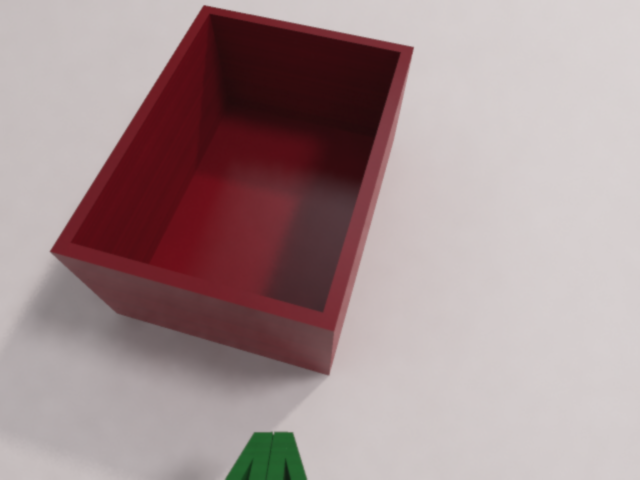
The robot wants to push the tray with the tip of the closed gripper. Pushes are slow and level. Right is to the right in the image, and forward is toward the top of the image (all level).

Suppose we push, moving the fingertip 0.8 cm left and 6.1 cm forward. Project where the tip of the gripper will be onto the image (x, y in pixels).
(255, 219)

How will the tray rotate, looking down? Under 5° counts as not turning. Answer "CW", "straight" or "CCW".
straight

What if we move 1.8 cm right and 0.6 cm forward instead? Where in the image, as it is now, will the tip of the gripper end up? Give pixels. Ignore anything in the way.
(349, 417)
